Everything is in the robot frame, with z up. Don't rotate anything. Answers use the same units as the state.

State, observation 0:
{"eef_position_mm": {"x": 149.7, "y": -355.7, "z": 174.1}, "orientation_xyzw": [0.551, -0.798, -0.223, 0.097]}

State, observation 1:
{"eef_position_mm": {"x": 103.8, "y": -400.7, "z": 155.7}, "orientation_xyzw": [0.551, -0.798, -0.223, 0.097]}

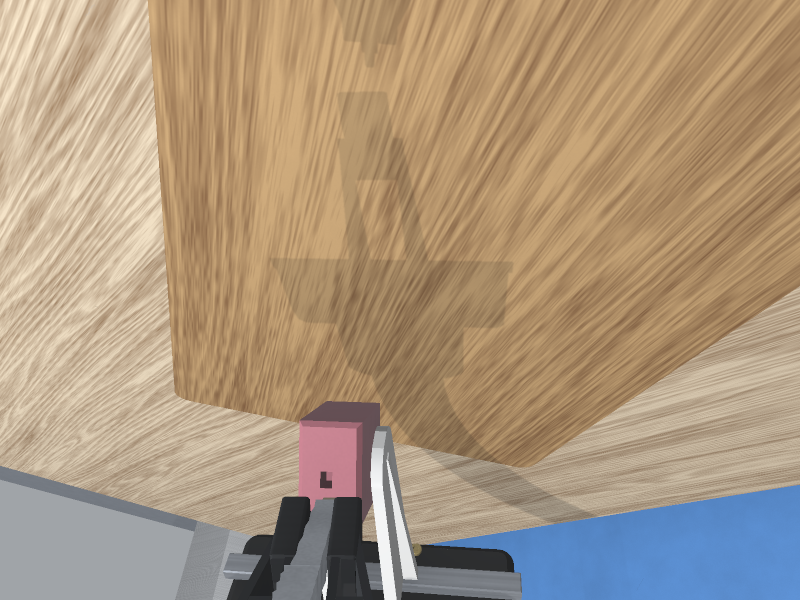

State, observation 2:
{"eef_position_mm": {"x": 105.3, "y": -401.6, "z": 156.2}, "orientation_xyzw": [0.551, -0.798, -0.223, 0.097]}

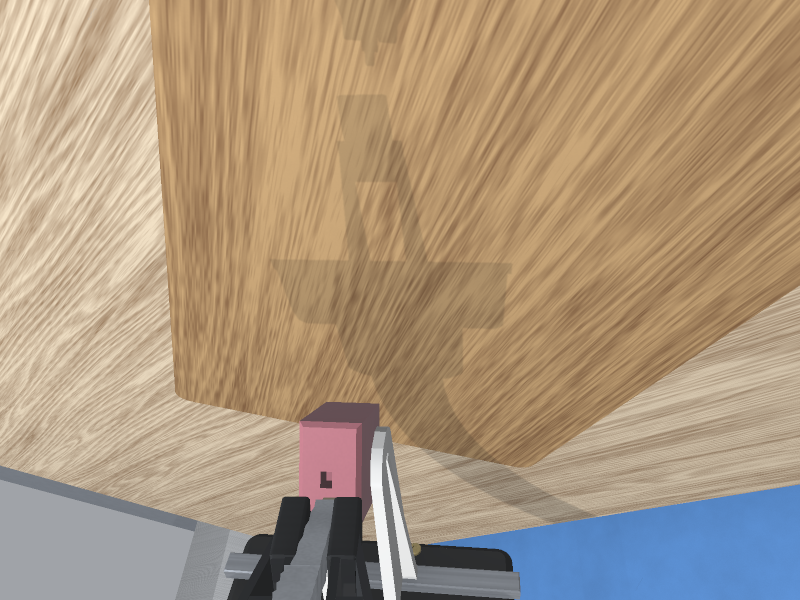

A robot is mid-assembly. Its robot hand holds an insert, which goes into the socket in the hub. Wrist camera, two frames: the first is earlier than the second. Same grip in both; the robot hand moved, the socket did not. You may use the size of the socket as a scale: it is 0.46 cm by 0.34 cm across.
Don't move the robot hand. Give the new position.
{"x": 105.3, "y": -401.6, "z": 156.2}

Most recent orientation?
[0.551, -0.798, -0.223, 0.097]

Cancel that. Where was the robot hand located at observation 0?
{"x": 149.7, "y": -355.7, "z": 174.1}
